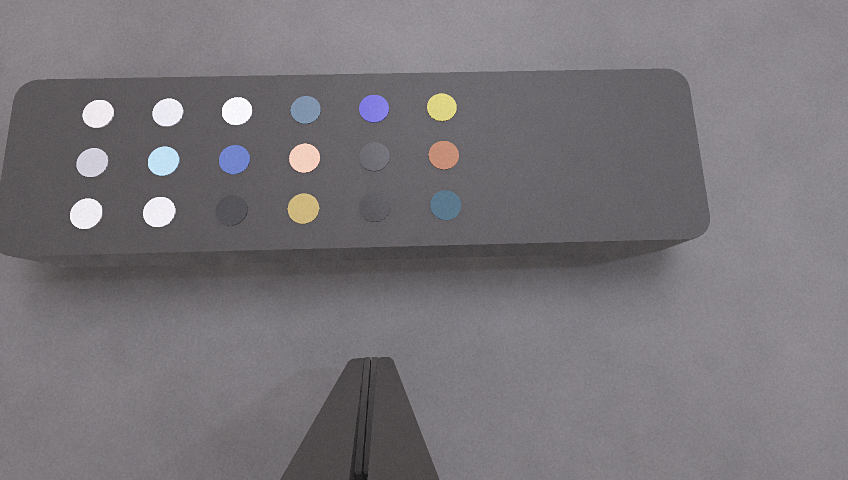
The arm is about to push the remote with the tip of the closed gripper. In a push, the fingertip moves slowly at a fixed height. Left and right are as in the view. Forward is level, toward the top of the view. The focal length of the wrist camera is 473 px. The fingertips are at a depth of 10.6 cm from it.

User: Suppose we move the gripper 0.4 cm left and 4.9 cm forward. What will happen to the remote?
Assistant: It slides along with almost no turn.

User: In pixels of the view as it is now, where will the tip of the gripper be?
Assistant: [359, 158]
